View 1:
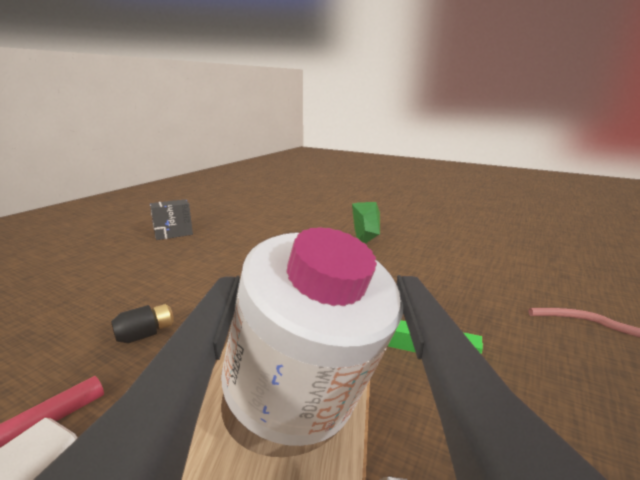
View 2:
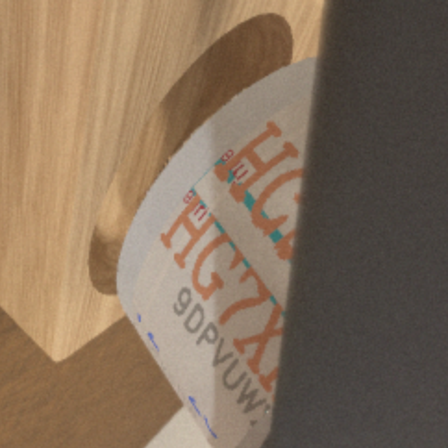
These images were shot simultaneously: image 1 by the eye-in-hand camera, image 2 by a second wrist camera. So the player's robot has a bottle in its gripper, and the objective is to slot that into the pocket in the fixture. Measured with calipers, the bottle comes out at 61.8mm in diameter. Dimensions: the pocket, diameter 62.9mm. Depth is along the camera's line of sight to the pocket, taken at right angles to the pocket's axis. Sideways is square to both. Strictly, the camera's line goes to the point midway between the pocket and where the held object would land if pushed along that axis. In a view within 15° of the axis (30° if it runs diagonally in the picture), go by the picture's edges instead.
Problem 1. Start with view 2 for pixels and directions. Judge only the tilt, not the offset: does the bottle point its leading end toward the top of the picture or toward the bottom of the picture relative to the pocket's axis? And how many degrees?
8° up
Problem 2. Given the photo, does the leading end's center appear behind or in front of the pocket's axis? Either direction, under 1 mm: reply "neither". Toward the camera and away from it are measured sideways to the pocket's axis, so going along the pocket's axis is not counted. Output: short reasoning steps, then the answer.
View 2: leading end at (235, 212), pocket at (186, 178)
View 1: leading end at (289, 380), pocket at (286, 395)
Let g be the gap along the axis, d the offset away from view 2's camera, and s the offset downward in view 2
s ≈ -1.6 mm
In view 2 it looks 12.9 mm out along the axis: 0.92 g + 0.39 d = 12.9
In view 1 it looks 2.0 mm across the axis (right is positive): -0.54 d + 0.84 s = 2.0
Solving: g = 16.6 mm, d = -6.2 mm
=> in front
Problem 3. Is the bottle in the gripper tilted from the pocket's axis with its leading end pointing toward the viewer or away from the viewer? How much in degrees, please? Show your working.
Leading end at (235, 212)
10 mm back along its center line: (259, 244)
If it were straight, that would be at (268, 241)
The difference has a component of 2.8 px toward the viewer
At about 1.16 px/mm, that's 2.8 / 1.16 = 2.4 mm
Its back end leans asin(2.4 / 10) = 14° that way, so its leading end points away from the viewer
=> 14° away
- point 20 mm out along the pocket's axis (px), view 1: (284, 365)
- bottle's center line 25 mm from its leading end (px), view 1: (302, 343)
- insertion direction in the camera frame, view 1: [0.00, 0.89, 0.45]
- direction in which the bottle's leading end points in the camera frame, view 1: [-0.26, 0.81, 0.52]
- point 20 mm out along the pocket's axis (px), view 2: (247, 233)
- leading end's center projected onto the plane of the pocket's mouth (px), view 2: (183, 165)
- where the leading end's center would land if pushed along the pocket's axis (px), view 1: (291, 405)
